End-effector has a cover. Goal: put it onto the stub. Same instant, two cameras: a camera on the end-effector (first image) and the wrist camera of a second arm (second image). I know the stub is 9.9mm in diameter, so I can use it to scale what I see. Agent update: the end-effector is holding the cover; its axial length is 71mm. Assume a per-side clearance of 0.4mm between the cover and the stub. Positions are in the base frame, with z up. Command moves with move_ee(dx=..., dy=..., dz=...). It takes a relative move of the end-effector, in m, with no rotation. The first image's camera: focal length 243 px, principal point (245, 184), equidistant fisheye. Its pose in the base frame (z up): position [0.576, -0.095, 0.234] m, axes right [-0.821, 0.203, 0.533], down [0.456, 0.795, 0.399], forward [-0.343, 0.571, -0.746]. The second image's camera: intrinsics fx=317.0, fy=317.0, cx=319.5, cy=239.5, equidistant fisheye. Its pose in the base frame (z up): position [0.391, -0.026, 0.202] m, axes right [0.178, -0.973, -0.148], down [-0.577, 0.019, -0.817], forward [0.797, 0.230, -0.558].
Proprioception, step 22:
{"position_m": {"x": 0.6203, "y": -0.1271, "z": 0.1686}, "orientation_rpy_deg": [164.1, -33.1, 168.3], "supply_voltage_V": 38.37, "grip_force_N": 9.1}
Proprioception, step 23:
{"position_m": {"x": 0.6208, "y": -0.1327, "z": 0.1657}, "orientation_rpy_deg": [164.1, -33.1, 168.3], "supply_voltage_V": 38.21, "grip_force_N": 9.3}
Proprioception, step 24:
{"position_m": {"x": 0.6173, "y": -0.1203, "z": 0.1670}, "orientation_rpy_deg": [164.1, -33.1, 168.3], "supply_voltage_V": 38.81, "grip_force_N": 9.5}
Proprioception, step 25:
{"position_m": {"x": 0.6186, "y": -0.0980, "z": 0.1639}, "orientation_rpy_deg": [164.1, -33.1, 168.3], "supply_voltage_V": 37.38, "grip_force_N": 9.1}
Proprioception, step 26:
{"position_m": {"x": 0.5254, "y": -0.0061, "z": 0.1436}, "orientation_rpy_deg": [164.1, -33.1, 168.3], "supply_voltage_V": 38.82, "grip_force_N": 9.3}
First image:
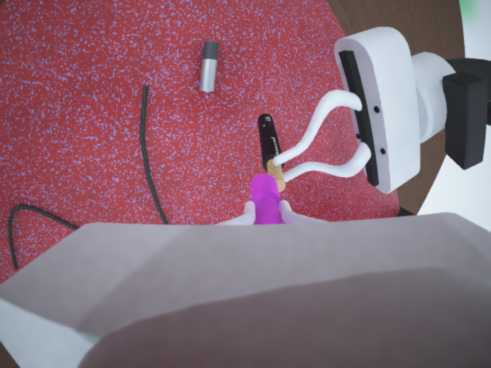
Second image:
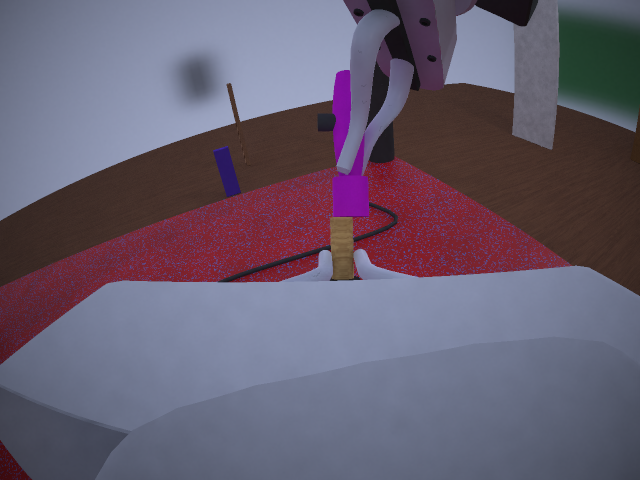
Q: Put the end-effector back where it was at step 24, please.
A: move_ee(dx=0.0919, dy=-0.1142, dz=0.0234)
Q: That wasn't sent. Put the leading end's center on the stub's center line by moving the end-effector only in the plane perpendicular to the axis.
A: move_ee(dx=-0.0070, dy=0.0032, dz=0.0046)
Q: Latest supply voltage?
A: 38.82 V
